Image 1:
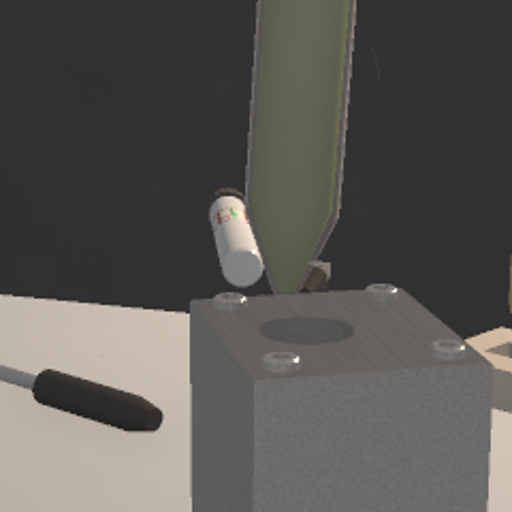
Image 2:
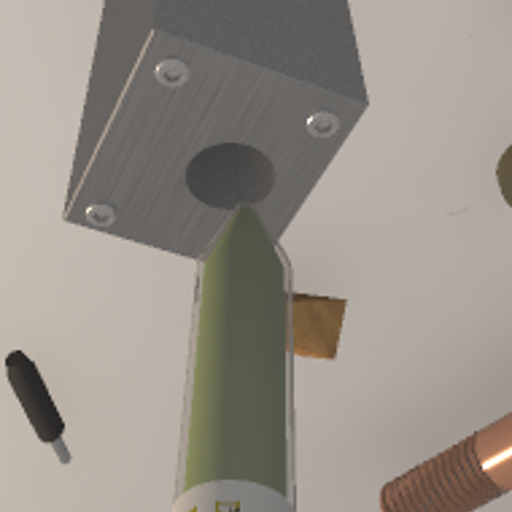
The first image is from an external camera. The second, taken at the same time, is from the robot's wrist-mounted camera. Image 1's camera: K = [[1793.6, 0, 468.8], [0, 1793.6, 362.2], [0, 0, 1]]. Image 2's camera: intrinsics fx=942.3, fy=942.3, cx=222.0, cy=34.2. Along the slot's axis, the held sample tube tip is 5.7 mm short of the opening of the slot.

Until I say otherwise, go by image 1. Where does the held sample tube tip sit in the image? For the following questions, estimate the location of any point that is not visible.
[285, 295]
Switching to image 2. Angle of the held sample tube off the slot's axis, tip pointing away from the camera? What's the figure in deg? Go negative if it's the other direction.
2.3
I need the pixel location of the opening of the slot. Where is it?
[230, 177]
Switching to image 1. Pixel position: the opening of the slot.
[306, 330]
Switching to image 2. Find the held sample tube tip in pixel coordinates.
[246, 210]
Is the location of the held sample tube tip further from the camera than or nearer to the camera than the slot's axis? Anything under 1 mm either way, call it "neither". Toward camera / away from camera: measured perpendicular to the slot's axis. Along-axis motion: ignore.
Further
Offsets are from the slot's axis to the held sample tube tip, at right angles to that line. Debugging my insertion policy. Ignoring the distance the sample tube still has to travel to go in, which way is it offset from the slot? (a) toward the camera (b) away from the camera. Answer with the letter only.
b
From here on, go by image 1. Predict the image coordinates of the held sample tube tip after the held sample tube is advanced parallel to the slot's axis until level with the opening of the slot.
[285, 329]
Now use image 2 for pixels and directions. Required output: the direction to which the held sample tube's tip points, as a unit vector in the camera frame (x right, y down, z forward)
[0.05, -0.53, 0.85]
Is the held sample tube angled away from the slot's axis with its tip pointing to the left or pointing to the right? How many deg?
Right, 2.8 degrees
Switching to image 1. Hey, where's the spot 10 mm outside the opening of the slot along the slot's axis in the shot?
[307, 268]
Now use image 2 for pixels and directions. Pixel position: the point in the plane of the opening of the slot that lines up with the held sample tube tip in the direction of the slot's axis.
[245, 186]
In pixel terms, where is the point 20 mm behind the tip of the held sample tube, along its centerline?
[242, 305]
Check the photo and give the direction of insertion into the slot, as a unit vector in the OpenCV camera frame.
[0.00, -0.57, 0.82]
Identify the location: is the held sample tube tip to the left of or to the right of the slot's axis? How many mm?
Right, 2.5 mm
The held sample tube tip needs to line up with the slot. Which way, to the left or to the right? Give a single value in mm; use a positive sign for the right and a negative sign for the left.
-2.5
